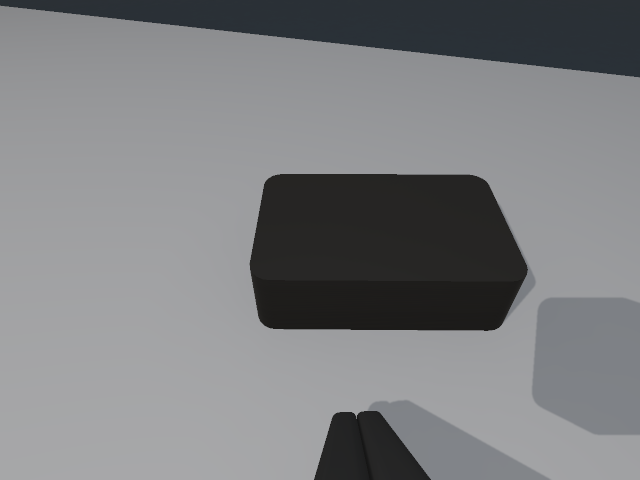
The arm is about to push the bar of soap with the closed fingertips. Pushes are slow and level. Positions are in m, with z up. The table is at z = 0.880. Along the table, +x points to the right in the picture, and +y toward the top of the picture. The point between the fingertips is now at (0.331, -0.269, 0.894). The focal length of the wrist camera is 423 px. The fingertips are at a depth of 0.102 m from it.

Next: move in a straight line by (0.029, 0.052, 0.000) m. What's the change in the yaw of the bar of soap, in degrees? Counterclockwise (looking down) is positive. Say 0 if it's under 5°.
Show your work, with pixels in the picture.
The push goes from (356, 426) to (432, 266).
In the picture, it goes mostly up.
The center of mass is at (378, 246). Projected to the push's height, it's at (378, 241).
The push's line passes right of the center of mass.
Pushing up, right of the center of mass, turns it counterclockwise.
Answer: 19

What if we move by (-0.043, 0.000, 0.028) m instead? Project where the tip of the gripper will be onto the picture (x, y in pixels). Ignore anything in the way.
(143, 366)

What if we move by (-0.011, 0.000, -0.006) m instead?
(311, 436)

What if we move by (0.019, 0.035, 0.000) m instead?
(411, 310)

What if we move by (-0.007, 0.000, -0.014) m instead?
(325, 449)

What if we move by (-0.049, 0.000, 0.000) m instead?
(152, 426)
